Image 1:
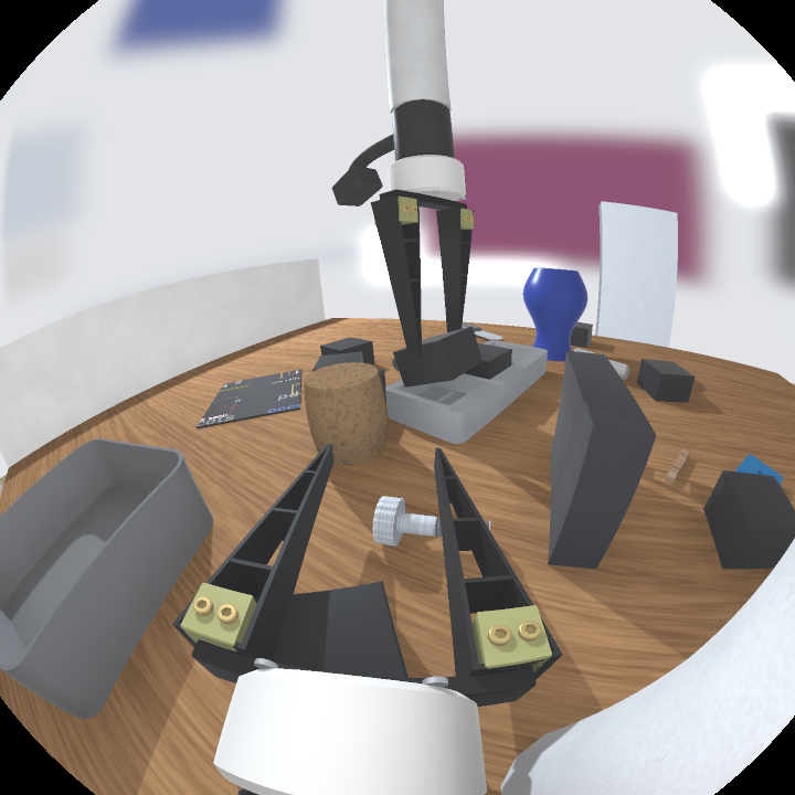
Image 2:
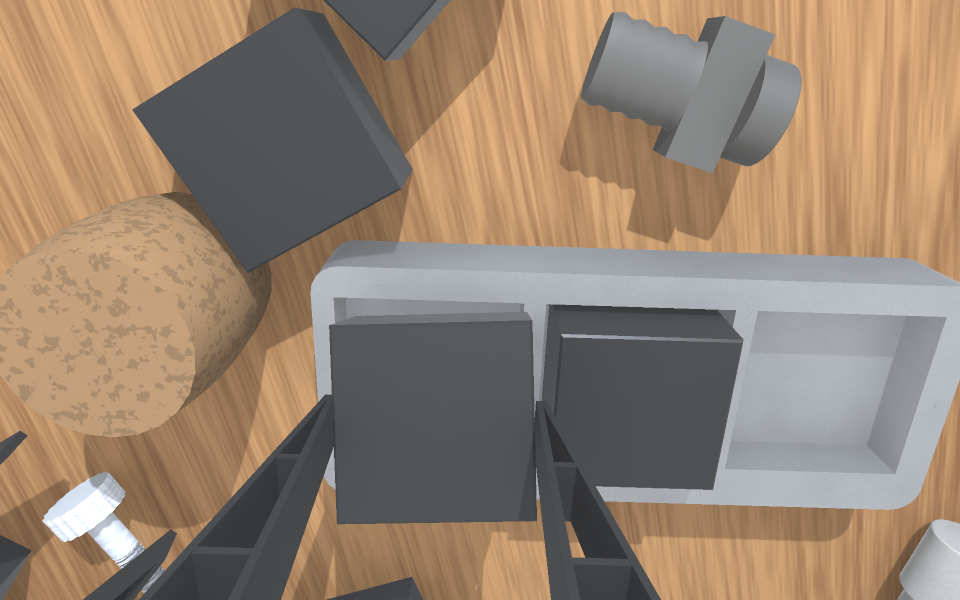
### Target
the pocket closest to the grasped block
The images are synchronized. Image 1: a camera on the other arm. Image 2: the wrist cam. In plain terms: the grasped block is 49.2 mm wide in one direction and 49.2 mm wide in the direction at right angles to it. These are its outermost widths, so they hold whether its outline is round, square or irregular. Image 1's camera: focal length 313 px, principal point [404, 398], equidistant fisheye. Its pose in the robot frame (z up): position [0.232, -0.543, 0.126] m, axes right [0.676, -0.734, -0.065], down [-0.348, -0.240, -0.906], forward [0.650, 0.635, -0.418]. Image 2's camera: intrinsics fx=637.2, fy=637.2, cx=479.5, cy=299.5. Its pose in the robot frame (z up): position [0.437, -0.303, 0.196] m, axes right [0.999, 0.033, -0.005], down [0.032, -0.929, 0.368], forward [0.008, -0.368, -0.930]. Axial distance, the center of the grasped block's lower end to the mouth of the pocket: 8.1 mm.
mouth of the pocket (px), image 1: [441, 385]
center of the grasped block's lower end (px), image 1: [444, 374]
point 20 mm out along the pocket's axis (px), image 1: [440, 362]
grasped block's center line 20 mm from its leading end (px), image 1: [437, 351]
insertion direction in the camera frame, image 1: [0.07, 0.91, 0.42]
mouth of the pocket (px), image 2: [428, 384]
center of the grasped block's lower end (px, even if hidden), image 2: [443, 398]
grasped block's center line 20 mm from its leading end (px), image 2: [437, 413]
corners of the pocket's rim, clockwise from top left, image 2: [333, 297], [524, 303], [514, 462], [342, 457]
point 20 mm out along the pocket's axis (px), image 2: [422, 420]
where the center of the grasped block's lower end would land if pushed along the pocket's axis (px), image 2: [445, 384]
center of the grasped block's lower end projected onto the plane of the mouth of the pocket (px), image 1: [444, 383]
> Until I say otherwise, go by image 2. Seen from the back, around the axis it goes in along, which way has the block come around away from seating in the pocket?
Counterclockwise
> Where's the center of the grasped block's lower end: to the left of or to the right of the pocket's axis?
right
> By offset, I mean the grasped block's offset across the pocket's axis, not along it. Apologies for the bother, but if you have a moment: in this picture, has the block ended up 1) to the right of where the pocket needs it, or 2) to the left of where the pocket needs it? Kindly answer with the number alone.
1
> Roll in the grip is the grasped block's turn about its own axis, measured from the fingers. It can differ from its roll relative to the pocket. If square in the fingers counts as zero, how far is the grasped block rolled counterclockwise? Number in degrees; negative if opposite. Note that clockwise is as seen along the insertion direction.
3.4
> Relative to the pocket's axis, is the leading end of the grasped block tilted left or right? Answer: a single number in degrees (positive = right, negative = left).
3.9
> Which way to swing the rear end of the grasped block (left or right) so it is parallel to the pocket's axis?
right
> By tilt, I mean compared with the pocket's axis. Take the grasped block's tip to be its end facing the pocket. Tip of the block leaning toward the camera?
No
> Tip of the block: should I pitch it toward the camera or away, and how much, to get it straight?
Toward, 18.3°
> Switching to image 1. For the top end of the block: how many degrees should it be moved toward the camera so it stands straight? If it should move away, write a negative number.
+9.8°
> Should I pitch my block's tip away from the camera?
Yes.
